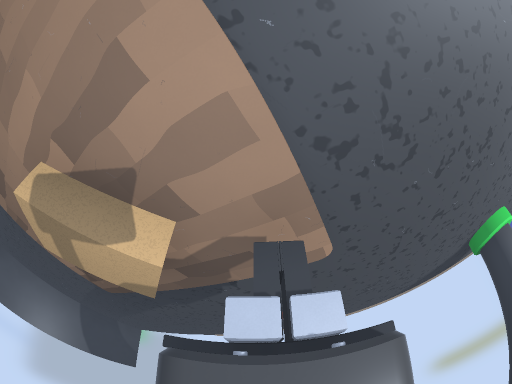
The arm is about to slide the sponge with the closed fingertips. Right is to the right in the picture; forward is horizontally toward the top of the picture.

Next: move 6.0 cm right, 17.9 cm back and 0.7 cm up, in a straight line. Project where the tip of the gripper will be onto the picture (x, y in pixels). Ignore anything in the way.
(310, 320)

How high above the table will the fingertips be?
2.2 cm

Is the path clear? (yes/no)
yes

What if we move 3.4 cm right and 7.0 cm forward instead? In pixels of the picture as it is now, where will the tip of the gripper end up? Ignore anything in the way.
(384, 132)

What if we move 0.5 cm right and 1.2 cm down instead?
(285, 232)

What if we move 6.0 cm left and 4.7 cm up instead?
(153, 327)
